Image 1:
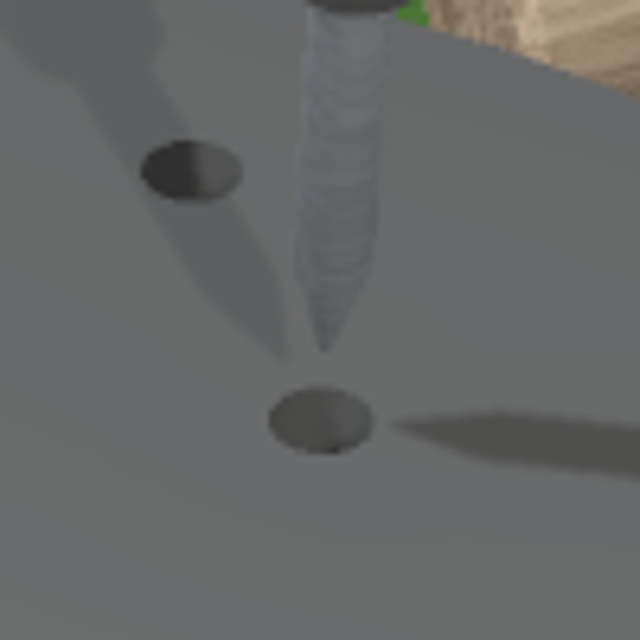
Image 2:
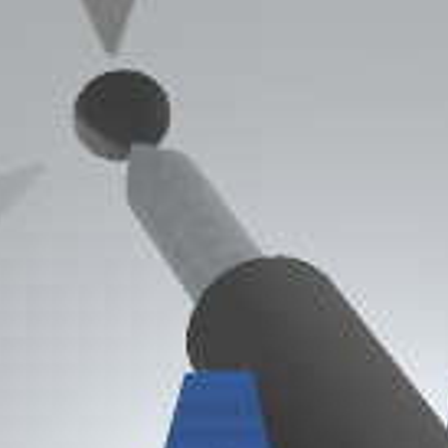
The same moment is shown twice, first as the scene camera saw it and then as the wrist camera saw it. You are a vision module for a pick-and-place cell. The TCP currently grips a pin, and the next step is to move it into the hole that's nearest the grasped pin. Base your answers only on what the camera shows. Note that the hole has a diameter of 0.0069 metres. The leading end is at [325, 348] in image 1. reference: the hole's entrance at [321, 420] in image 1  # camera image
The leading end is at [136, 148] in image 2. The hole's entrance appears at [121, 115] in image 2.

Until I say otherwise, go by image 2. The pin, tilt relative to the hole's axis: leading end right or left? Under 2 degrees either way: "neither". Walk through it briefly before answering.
Leading end at [136, 148]
30 mm back along its center line: [253, 313]
If it were straight, that would be at [175, 334]
The difference has a component of 80.6 px right
At about 16.81 px/mm, that's 80.6 / 16.81 = 4.8 mm
Its rear end leans asin(4.8 / 30) = 9° that way, so its leading end points left
Answer: Left

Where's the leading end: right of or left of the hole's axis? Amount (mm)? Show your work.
Leading end at [136, 148], hole at [121, 115]
Gap along the axis ≈ 6.1 mm
Pushed straight in, it lands at [129, 115]
Its miss has a component of 7.4 px right
Scale that way ≈ 14.26 px/mm
Offset = 7.4 / 14.26 = 0.5 mm
Answer: Right, 0.5 mm

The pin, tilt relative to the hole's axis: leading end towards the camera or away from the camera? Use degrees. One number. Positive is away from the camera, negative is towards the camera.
0
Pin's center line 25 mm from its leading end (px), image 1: [348, 56]
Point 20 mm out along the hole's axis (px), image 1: [339, 161]
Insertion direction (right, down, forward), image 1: [0.02, 0.63, 0.77]
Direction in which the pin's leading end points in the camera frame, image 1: [0.03, 0.50, 0.86]
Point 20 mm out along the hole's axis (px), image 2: [144, 228]
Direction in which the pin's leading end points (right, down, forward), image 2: [-0.15, -0.41, 0.90]
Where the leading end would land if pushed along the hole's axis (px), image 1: [319, 425]
